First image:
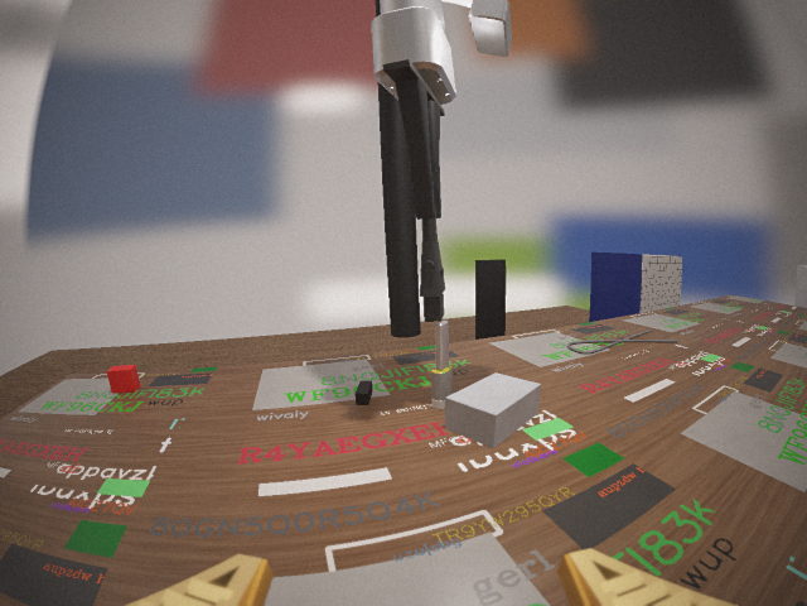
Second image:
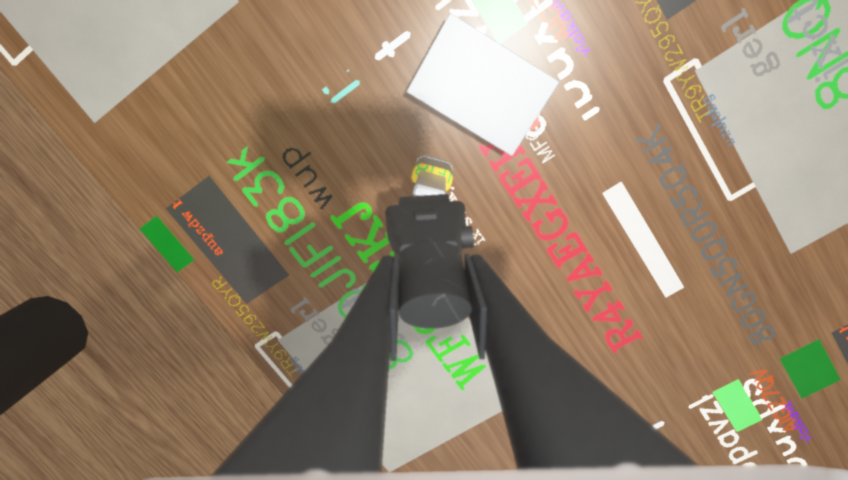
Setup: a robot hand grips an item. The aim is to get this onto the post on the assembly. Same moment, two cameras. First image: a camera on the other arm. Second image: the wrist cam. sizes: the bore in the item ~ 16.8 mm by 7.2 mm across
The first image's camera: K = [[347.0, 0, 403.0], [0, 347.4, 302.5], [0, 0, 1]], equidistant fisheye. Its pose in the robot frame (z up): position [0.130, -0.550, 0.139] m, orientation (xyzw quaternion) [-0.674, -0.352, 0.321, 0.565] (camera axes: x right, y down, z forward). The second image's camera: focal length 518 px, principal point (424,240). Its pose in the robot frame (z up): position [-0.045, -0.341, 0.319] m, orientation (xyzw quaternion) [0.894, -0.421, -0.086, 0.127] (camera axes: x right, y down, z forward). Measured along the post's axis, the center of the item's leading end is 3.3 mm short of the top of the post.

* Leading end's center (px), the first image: (434,317)
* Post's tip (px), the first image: (442,322)
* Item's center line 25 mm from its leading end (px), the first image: (433,289)
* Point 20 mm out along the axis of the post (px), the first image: (441,298)
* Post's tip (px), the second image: (429,194)
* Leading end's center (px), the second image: (424,209)
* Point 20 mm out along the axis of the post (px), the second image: (427,203)
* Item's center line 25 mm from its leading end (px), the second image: (426,224)
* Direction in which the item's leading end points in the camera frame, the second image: [-0.03, -0.31, 0.95]
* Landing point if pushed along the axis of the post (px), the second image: (424,207)
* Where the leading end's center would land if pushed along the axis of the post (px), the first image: (434,321)
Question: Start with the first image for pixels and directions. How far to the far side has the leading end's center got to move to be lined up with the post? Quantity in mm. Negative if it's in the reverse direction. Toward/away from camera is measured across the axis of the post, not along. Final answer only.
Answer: -3.5
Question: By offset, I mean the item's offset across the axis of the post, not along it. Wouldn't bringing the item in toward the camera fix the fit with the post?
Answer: Yes
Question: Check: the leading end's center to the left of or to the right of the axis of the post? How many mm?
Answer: 6.2 mm left
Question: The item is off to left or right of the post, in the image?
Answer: Left
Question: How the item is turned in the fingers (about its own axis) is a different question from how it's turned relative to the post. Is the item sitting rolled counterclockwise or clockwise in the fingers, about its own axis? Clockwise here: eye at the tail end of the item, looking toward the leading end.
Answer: Counterclockwise
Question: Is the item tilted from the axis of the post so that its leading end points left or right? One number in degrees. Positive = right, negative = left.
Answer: 2
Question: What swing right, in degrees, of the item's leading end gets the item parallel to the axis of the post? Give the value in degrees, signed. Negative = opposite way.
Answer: -2
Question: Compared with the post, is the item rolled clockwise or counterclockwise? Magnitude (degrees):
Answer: 18 degrees counterclockwise
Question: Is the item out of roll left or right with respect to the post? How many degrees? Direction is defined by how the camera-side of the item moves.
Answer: 18 degrees right
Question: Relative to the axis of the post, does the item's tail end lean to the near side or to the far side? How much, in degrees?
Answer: 4 degrees to the near side
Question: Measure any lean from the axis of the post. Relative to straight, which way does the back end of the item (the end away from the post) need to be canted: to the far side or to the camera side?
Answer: Far side
